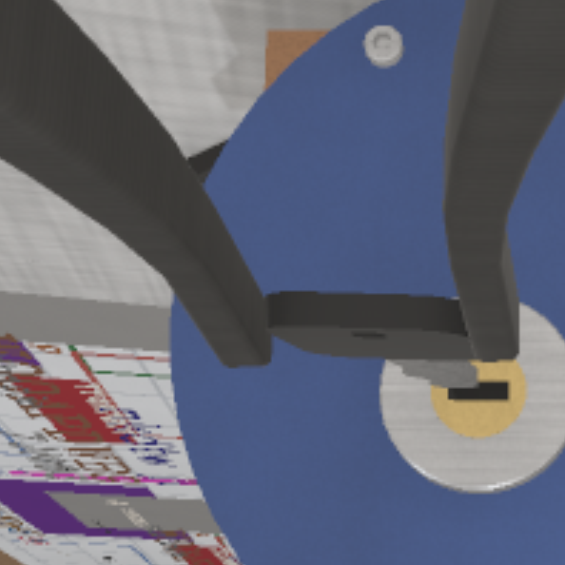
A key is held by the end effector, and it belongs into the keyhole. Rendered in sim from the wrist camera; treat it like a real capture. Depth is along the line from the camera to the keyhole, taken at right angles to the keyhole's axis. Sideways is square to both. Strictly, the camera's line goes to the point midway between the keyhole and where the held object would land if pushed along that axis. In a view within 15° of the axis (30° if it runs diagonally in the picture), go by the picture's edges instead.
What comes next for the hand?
Tilt the key's rear end 6.0° right and 12.6° farther from the camera, pivoting on its leading end. Move the key 3 mm right and 3 mm closer to the camera. Then slide it straight in.
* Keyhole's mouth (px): (478, 390)
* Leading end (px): (453, 379)
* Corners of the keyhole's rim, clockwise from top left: (448, 380), (509, 380), (508, 400), (448, 400)
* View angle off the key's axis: 12.2°
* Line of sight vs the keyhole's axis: 22.1°
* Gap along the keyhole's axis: 1 mm
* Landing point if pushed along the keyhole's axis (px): (453, 381)
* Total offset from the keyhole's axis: 4 mm
